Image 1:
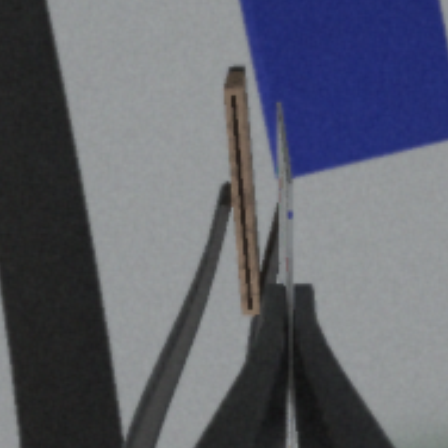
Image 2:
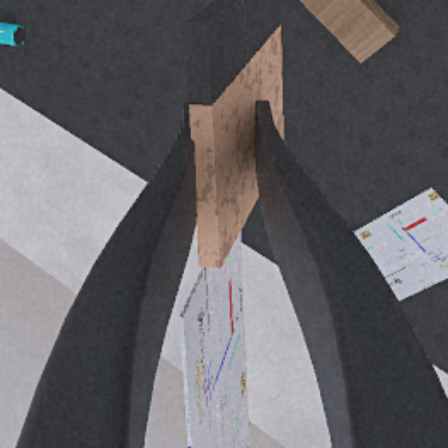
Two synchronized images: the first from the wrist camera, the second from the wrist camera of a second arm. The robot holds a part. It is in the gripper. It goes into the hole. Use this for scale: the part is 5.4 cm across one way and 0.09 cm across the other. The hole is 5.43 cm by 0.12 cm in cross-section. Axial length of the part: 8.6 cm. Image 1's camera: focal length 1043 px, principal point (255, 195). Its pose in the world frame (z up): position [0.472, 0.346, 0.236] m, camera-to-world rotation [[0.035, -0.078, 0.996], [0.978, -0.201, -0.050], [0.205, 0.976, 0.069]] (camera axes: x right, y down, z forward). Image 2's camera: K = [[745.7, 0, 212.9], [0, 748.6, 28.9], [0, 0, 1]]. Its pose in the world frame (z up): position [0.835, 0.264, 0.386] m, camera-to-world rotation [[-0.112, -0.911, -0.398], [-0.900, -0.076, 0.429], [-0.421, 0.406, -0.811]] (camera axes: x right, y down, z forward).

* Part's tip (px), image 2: (213, 247)
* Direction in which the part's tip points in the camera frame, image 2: [-0.05, -0.96, -0.27]
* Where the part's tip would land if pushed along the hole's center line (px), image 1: (279, 204)
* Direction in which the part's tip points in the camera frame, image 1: [0.00, -0.22, 0.97]
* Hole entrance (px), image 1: (242, 204)
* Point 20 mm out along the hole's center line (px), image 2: (250, 274)
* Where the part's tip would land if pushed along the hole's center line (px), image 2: (210, 197)
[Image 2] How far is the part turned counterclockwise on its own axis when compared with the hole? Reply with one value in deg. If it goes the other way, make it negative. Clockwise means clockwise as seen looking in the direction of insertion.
-3
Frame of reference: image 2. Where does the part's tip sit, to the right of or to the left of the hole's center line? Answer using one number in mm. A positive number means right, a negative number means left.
-8.8
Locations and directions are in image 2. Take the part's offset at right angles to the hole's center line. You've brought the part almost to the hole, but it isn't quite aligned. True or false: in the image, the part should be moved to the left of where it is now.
False
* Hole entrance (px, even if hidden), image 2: (247, 200)
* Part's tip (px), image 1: (280, 217)
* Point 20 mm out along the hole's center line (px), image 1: (240, 225)
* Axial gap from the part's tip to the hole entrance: 13.5 mm
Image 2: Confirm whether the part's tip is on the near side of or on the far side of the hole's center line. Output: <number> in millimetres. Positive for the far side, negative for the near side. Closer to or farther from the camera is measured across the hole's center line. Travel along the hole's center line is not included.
2.4
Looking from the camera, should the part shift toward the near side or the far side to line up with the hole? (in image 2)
Near side
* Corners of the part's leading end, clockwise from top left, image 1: (277, 108), (280, 108), (283, 321), (279, 321)
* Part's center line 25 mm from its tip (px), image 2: (217, 334)
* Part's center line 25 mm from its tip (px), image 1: (282, 246)
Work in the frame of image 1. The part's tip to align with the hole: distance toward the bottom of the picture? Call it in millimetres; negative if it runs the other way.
0.2
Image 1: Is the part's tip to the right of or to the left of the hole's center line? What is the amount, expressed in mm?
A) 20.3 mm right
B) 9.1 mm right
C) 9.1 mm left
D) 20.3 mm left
B
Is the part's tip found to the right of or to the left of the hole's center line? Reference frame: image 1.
Right
